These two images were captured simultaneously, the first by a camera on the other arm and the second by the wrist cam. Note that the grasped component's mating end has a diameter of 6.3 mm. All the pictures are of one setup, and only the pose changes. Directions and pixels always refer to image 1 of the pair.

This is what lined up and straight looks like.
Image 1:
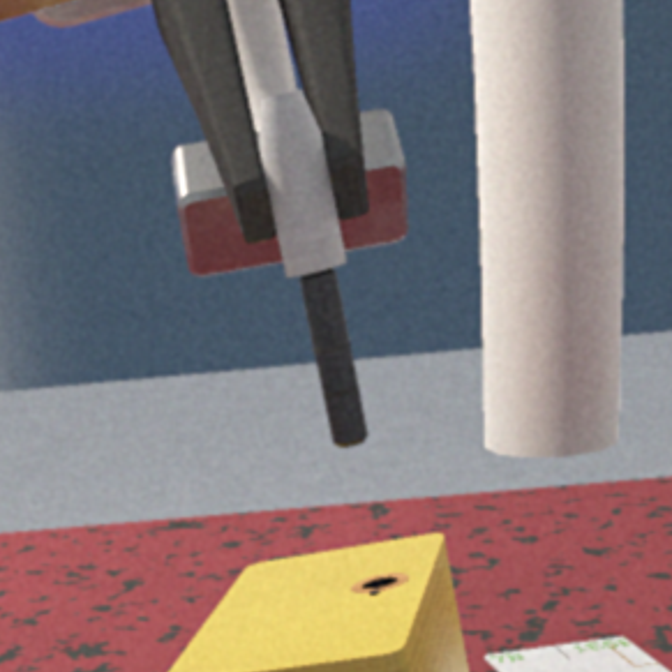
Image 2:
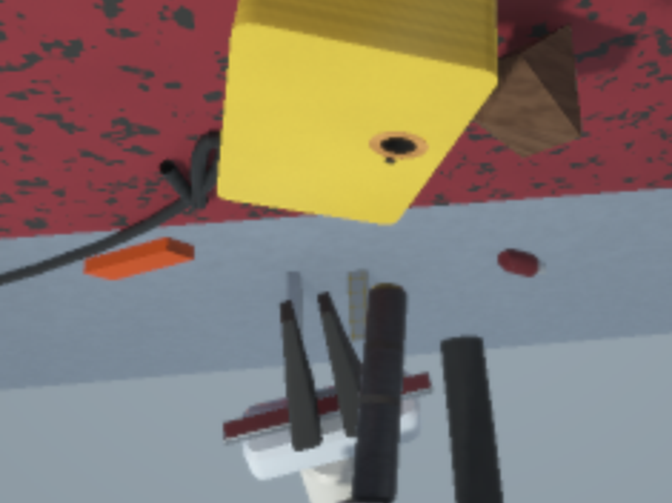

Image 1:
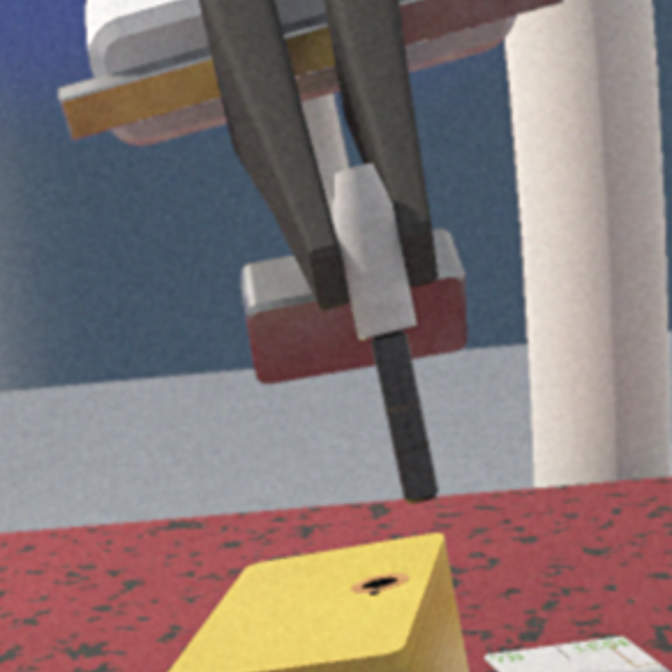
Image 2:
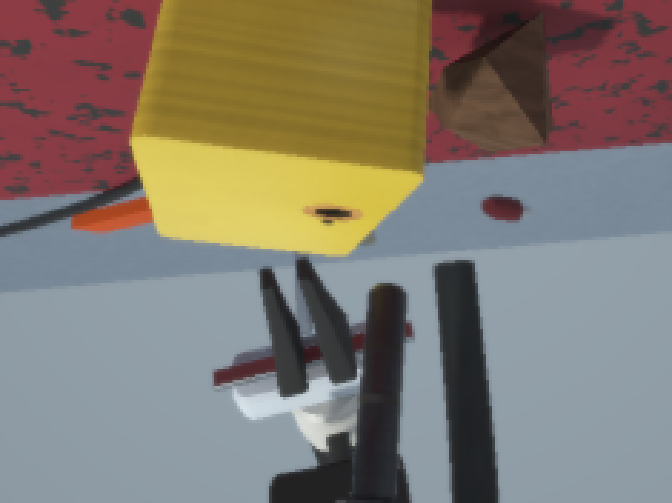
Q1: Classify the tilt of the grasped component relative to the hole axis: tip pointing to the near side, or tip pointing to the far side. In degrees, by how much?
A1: Near side, 7.8 degrees
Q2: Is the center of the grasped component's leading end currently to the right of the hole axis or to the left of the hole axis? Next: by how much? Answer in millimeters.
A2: Right, 10.2 mm
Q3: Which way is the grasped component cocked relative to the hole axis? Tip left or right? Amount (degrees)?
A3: Right, 0.9 degrees
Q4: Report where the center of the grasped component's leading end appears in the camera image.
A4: [422, 501]
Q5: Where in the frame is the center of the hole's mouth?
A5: [379, 583]
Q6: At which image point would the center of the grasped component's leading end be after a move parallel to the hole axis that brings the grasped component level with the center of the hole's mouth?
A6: [434, 566]
